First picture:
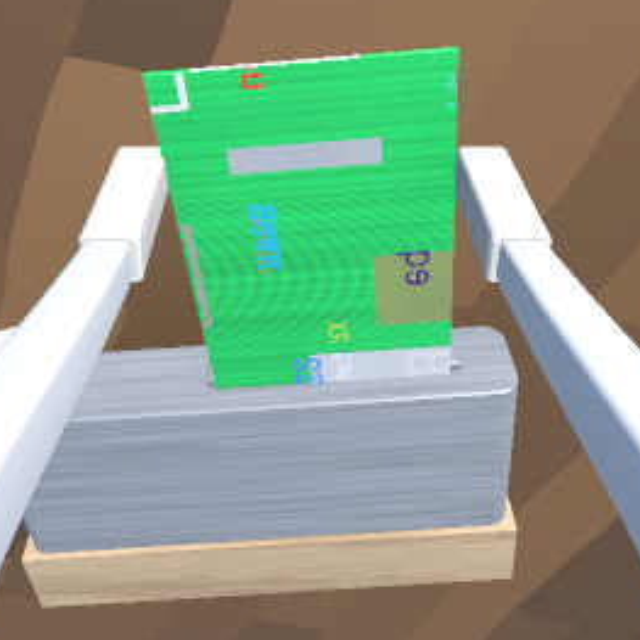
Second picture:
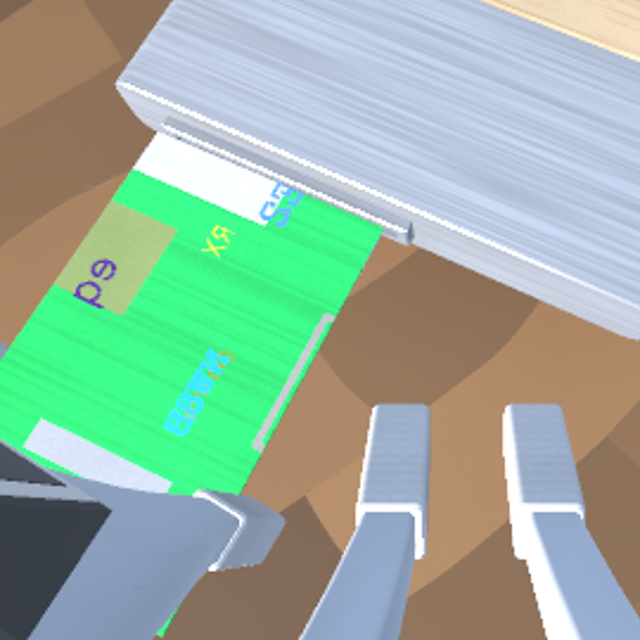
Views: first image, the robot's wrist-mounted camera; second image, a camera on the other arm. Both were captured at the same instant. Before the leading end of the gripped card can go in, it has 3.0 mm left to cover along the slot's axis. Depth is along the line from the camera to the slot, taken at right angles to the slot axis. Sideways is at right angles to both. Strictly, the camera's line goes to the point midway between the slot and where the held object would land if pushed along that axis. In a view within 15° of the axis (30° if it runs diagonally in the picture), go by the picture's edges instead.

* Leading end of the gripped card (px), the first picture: (332, 380)
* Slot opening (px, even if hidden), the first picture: (332, 357)
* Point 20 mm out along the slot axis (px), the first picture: (327, 297)
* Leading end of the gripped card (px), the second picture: (269, 179)
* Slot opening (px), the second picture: (284, 186)
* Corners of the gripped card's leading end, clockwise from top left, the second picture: (164, 133), (378, 224), (378, 226), (165, 135)
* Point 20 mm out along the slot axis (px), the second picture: (239, 262)
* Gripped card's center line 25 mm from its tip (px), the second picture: (208, 278)
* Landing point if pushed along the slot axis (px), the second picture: (276, 167)
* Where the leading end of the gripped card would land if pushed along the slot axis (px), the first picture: (333, 389)
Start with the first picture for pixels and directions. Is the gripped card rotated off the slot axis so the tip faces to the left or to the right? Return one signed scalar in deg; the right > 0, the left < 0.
1
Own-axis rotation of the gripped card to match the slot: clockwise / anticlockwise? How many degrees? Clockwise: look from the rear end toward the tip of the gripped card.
1 degree anticlockwise
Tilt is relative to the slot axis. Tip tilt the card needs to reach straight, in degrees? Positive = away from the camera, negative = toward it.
-3°
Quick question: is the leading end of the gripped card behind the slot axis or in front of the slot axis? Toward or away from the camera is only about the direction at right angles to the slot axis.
In front
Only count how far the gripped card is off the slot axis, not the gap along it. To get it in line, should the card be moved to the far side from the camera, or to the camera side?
To the far side from the camera, 9.0 mm.
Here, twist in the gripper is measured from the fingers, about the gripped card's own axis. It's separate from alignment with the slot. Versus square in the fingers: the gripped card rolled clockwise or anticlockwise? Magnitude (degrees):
0 degrees
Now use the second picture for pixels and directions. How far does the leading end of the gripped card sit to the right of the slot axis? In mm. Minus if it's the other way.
-3.4
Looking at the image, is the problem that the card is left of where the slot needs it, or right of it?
It's left of it.
